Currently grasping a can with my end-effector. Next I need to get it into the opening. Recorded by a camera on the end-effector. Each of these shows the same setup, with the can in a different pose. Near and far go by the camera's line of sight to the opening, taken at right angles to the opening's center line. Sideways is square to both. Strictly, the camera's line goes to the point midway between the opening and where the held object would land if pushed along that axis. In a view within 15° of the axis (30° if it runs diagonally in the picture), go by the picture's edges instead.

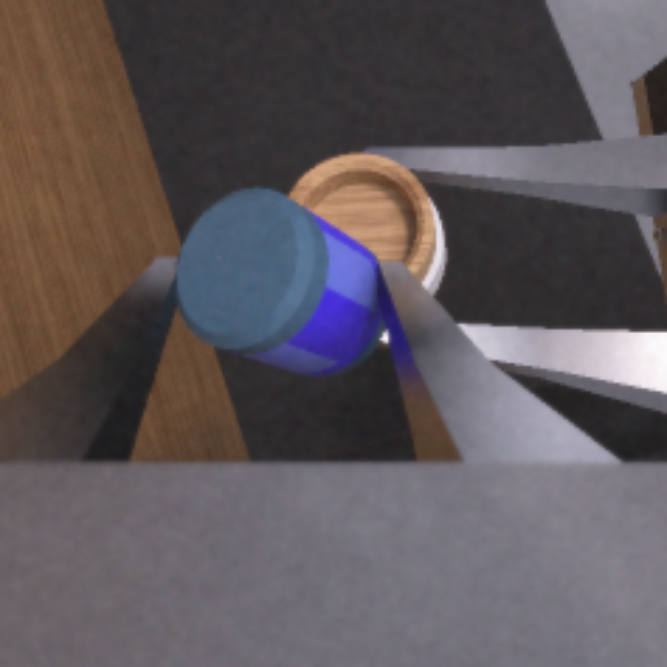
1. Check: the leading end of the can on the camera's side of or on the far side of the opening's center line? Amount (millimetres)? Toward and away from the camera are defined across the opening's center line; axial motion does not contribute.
20.3 mm to the camera's side
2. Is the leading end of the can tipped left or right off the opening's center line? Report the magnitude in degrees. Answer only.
15° right
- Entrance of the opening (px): (355,224)
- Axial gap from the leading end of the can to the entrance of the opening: 19.7 mm

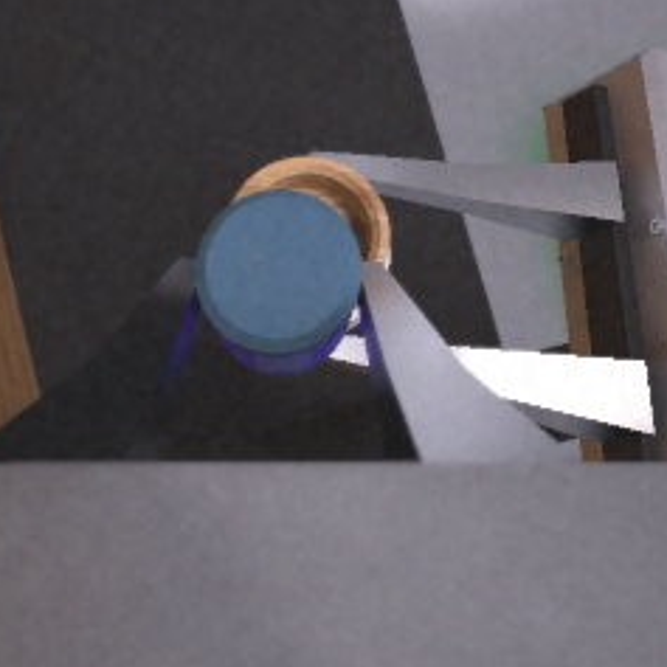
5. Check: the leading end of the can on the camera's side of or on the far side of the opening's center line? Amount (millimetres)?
18.4 mm to the camera's side
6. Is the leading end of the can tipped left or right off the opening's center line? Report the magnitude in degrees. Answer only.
1° right
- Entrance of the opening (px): (307,231)
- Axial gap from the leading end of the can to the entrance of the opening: 6.9 mm

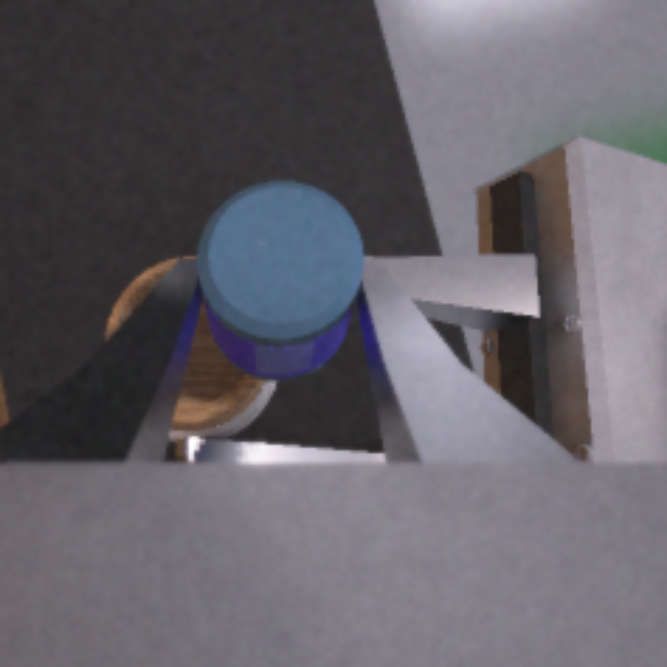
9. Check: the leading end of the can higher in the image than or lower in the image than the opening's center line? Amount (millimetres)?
1.1 mm higher
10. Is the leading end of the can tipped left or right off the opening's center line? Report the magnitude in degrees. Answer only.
0°
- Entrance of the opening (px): (190,336)
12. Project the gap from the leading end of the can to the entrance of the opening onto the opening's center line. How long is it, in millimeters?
Can't tell exactly from nearly end-on: roughly 10 to 31 mm. A look from the side would settle it.

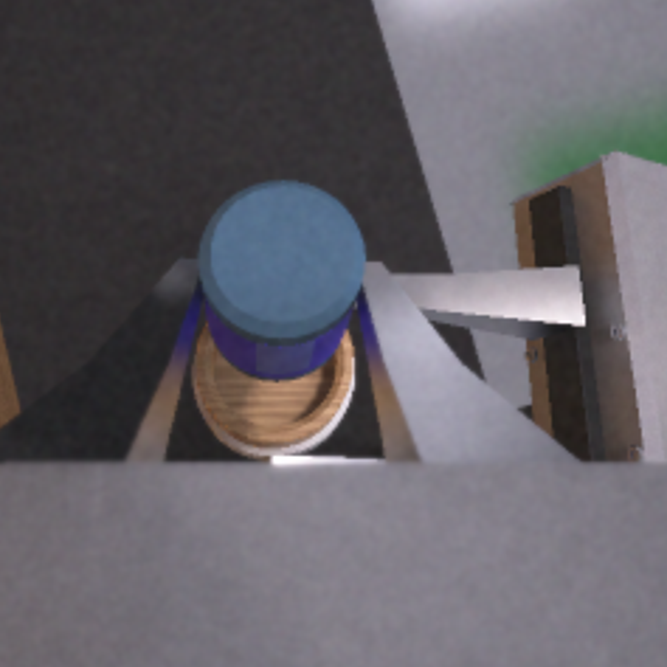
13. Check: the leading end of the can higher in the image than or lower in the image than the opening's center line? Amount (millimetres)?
3.5 mm higher
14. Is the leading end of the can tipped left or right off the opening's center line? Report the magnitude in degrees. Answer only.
1° left
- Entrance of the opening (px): (275,359)
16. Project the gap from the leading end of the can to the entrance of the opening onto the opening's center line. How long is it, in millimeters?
Can't tell exactly from nearly end-on: roughly 21 to 43 mm. A look from the side would settle it.

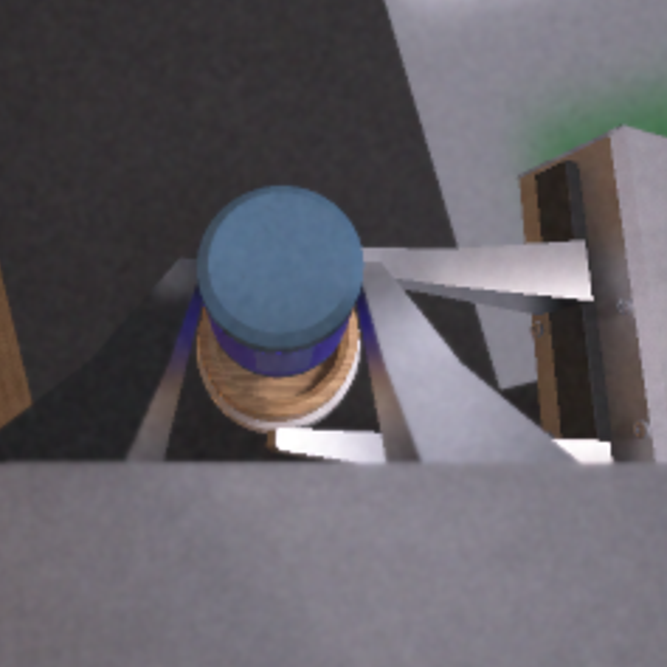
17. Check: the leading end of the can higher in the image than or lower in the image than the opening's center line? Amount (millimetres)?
0.0 mm
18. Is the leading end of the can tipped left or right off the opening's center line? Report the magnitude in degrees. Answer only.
0°
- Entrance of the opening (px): (279,333)
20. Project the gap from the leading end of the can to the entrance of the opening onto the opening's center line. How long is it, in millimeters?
Can't tell exactly from nearly end-on: roughly 17 to 39 mm. A look from the side would settle it.

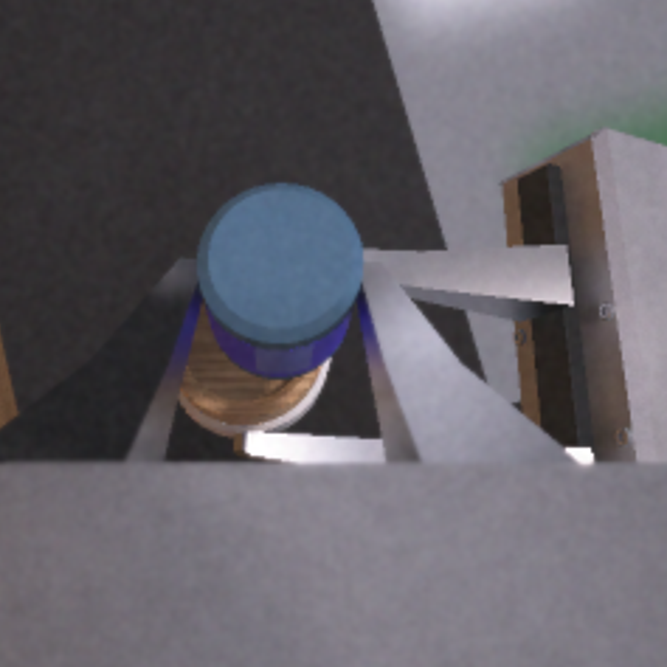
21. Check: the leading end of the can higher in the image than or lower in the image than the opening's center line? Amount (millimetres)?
0.1 mm lower
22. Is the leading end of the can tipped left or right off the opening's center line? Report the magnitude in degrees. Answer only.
0°
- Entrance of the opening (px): (246,332)
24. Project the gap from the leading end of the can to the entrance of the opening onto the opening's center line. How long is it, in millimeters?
Can't tell exactly from nearly end-on: roughly 13 to 34 mm. A look from the side would settle it.

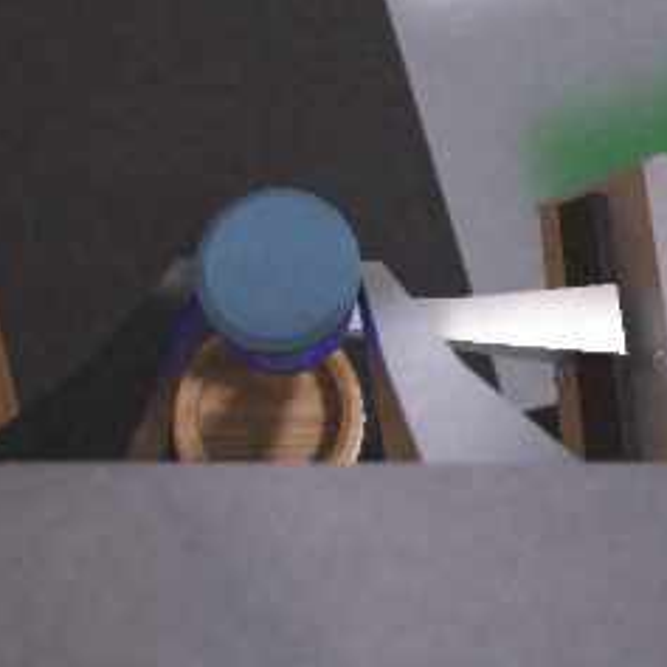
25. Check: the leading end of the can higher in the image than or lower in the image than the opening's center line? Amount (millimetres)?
20.1 mm higher
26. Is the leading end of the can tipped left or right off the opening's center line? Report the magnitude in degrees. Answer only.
2° right
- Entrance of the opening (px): (269,409)
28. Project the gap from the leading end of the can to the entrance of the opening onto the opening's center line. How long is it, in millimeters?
Can't tell exactly from nearly end-on: roughly 0 to 14 mm. A look from the side would settle it.

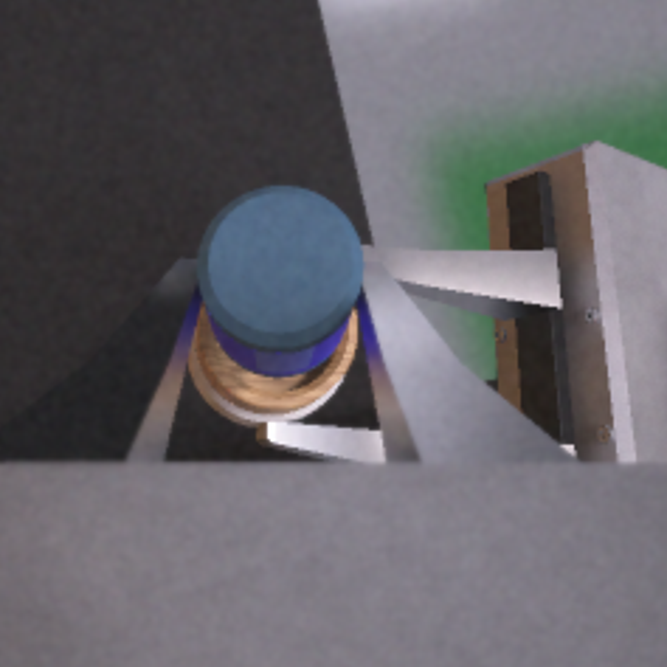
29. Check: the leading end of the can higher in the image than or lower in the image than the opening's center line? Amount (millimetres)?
1.3 mm lower
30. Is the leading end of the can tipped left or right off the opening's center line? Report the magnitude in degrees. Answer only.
8° right
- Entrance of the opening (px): (279,325)
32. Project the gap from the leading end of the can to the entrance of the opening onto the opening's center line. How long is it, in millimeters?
Can't tell exactly from nearly end-on: roughly 15 to 36 mm. A look from the side would settle it.
